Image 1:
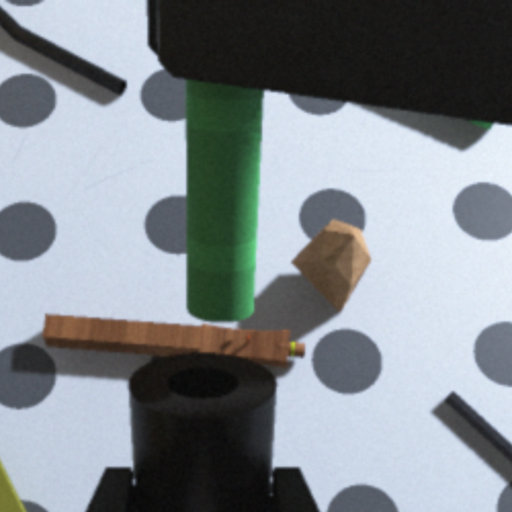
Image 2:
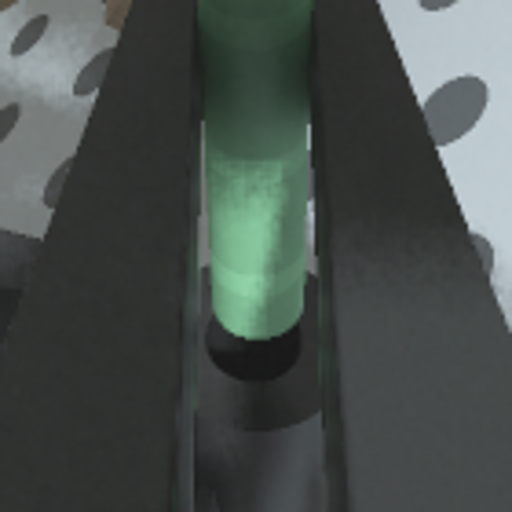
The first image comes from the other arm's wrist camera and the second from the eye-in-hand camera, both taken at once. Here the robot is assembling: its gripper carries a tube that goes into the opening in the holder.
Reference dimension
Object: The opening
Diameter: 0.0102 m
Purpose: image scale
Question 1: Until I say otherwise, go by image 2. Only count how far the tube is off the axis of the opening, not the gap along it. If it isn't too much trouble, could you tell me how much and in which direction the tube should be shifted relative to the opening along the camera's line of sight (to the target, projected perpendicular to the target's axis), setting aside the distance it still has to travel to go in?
2 mm away from the camera
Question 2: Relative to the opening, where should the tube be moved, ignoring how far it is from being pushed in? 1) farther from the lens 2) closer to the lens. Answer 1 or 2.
1
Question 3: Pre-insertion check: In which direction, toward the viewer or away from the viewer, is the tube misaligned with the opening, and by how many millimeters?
Toward the viewer, 2 mm
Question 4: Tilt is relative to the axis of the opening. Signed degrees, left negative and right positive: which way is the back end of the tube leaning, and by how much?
-3°
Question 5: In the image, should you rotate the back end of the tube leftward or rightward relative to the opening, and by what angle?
Rightward, 3°
